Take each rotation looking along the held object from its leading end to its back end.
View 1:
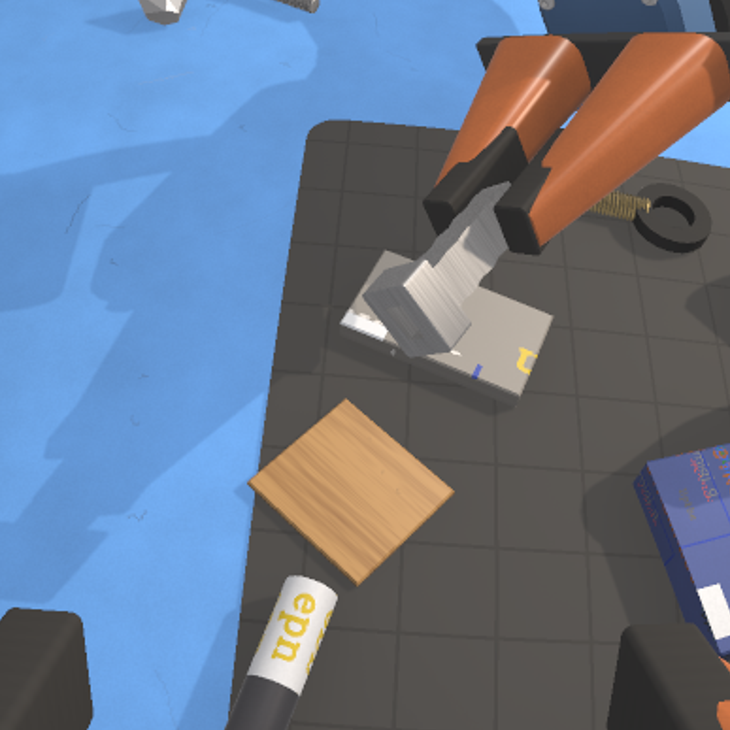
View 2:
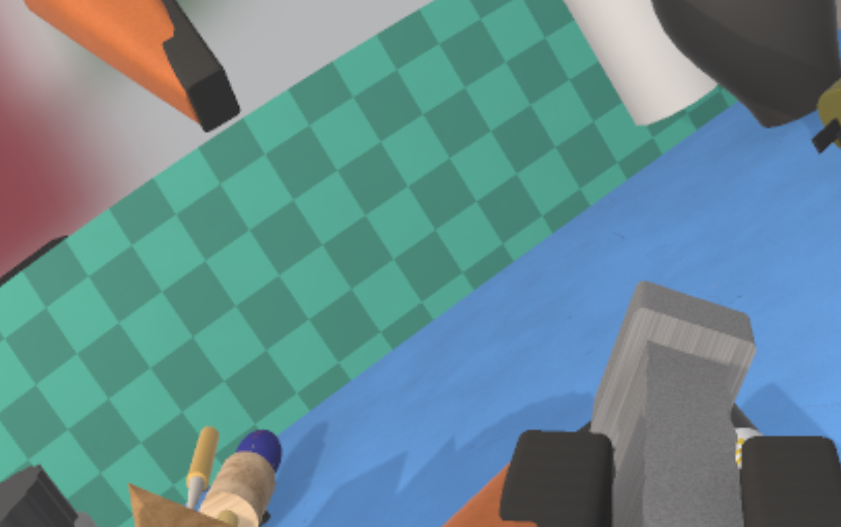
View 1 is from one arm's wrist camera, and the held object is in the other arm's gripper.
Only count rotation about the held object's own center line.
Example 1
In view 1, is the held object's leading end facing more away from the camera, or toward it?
Toward
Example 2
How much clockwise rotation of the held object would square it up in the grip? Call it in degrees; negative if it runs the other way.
19
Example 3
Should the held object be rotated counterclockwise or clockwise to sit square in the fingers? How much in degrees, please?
Clockwise, 19 degrees
